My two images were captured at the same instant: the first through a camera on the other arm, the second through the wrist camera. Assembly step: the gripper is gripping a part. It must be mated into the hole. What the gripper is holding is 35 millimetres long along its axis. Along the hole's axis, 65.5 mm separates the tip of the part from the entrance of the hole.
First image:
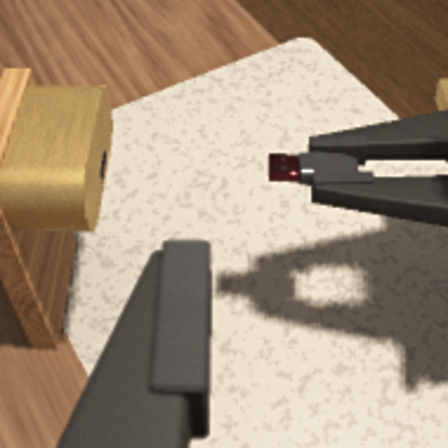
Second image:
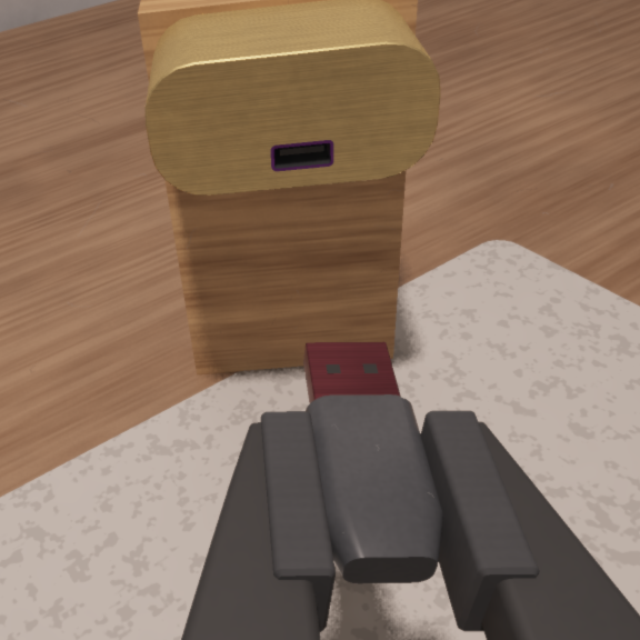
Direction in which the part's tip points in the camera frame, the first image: [-1.00, -0.04, -0.03]
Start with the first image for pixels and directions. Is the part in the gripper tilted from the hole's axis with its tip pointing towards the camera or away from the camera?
Towards
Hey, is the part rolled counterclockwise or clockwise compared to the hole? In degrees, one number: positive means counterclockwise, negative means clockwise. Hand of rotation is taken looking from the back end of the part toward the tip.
-6
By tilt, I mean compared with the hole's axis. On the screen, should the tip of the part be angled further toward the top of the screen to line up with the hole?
No
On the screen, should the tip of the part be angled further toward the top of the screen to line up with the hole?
No
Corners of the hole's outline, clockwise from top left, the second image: (273,148), (330,142), (330,163), (274,168)
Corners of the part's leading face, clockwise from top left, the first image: (268,152), (269,173), (268,181), (267,161)
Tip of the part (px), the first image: (268,167)
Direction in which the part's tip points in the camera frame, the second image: [-0.01, -0.66, 0.75]
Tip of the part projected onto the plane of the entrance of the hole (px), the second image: (299,153)
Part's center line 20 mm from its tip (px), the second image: (366,460)
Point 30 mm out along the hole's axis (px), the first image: (178,166)
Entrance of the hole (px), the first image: (103,165)
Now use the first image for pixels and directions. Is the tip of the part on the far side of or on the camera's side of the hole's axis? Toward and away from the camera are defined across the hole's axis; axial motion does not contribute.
Camera's side
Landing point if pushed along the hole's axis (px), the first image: (102,165)
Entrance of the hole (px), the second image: (302,155)
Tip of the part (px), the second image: (344,351)
